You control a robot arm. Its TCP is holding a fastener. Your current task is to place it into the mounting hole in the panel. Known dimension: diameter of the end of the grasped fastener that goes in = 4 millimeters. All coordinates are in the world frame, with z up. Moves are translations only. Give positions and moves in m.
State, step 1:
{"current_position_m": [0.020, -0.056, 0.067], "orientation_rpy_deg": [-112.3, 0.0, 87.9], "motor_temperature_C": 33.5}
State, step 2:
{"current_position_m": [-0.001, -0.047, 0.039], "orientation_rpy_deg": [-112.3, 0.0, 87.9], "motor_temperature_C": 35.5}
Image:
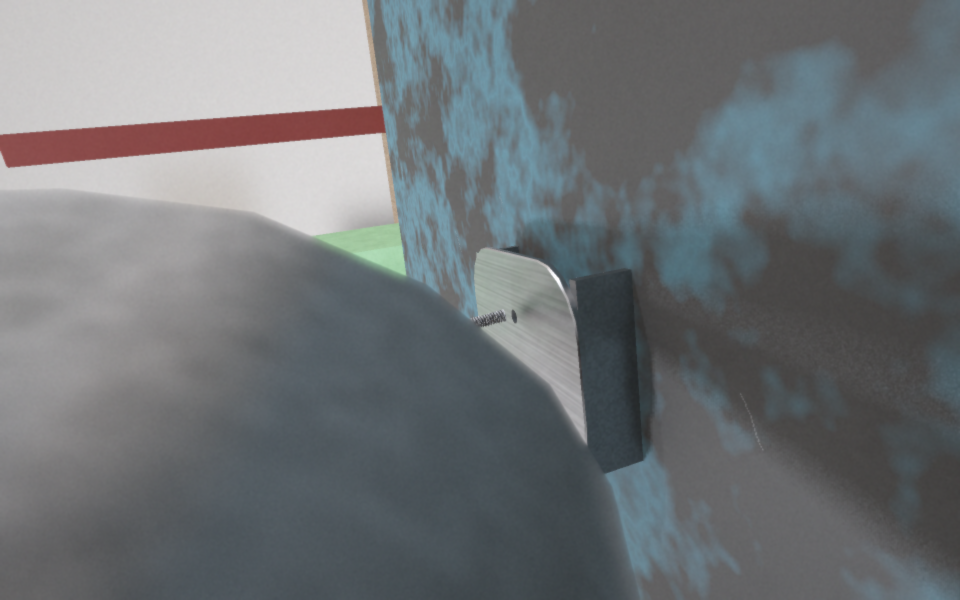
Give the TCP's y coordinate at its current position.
-0.047 m
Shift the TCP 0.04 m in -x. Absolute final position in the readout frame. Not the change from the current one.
[-0.041, -0.047, 0.039]
